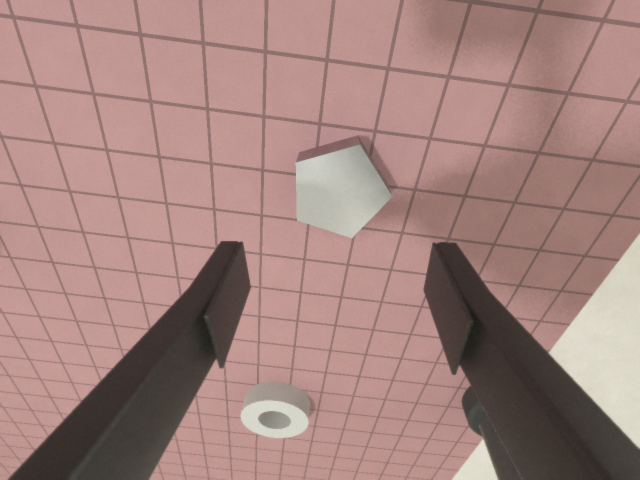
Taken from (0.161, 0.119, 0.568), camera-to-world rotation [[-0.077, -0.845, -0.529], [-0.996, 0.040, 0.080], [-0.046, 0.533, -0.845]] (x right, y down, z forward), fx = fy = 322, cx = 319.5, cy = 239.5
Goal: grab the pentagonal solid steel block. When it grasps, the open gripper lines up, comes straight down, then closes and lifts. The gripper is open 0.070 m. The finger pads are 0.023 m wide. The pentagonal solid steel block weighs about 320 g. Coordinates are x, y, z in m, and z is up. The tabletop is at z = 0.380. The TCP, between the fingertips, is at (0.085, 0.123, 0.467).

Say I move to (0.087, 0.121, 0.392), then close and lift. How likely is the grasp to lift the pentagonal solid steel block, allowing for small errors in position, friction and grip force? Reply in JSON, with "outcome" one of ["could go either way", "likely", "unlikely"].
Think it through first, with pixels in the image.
Open fingertips: (278, 185) and (399, 185)
Their height above the table: 0.012 m
Way in: clear.
The fingers overlap it by 0.007 m from their tips.
Width at the pads: 0.054 m
Once gripped, the pads press on it head-on.
Weight: about 320 g
Center of mass: (339, 188), 0.003 m horizontally from the middle of where it's gripped
The pads can hold that.
Answer: {"outcome": "likely"}

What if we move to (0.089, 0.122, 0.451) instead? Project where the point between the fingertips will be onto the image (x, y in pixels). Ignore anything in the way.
(337, 236)

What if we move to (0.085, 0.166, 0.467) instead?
(228, 269)

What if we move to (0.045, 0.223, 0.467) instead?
(131, 340)

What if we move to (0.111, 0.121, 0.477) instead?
(338, 221)
